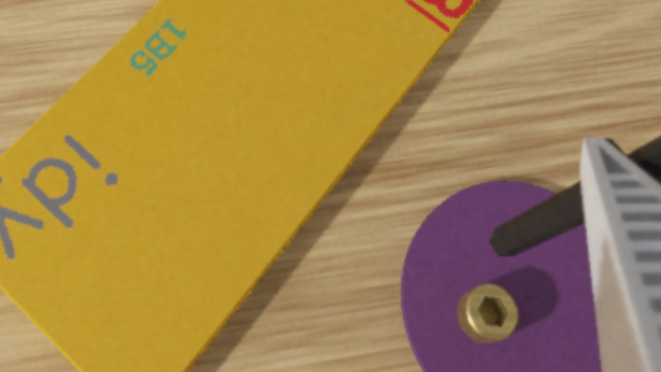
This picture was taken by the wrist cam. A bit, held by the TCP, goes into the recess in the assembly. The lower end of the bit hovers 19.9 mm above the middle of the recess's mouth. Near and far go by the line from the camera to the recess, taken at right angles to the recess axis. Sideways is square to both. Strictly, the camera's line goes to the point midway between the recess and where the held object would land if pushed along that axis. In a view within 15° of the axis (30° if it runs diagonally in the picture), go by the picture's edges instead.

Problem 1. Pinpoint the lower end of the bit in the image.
(502, 242)

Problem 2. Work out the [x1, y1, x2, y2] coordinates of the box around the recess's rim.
[478, 296, 507, 326]

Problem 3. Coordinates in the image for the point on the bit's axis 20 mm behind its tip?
(552, 217)

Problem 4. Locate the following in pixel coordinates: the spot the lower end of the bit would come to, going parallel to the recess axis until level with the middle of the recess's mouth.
(473, 260)

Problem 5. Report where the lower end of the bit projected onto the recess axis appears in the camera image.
(525, 298)

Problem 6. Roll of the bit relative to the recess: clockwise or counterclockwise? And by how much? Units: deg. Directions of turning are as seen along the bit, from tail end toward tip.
Counterclockwise, 5°

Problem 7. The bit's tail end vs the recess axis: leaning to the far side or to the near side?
Far side

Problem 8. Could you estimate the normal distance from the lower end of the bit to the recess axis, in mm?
10 mm
